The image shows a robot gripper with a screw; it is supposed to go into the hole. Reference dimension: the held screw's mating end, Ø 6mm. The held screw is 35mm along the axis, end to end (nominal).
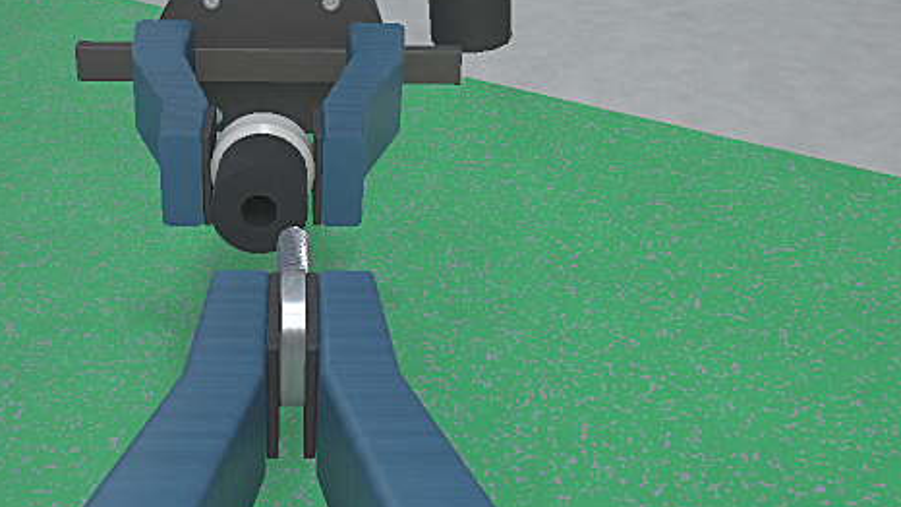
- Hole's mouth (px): (259, 211)
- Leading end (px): (293, 240)
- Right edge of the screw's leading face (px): (310, 241)
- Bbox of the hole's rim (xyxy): [240, 195, 277, 227]
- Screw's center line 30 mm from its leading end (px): (292, 347)
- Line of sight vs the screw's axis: 31°
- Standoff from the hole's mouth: 11 mm
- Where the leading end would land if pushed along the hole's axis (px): (294, 210)
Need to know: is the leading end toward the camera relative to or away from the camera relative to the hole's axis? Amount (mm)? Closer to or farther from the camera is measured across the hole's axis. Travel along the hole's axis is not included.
Toward, 1 mm
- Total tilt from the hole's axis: 0°
